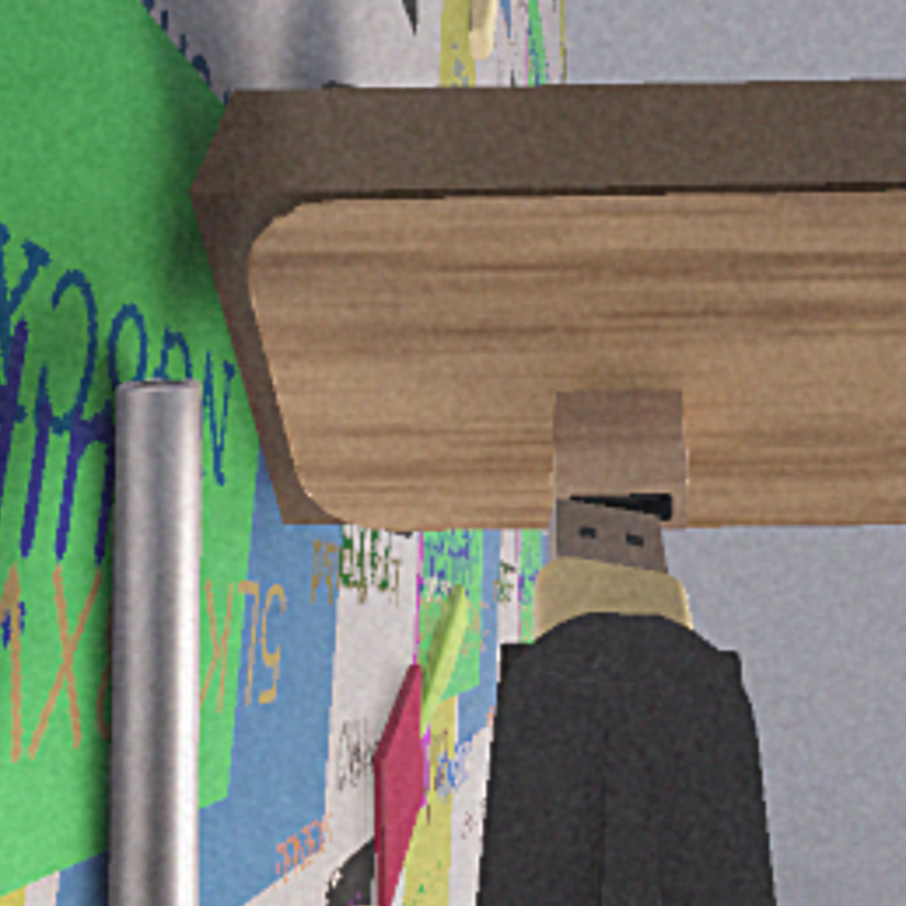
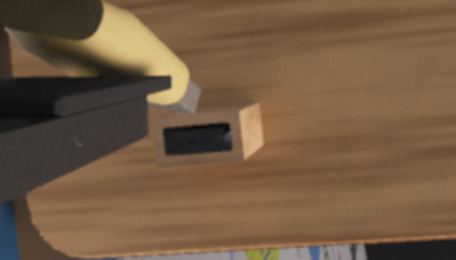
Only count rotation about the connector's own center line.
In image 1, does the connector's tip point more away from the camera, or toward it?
Away
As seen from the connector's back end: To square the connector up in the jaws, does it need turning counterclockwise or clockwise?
Counterclockwise
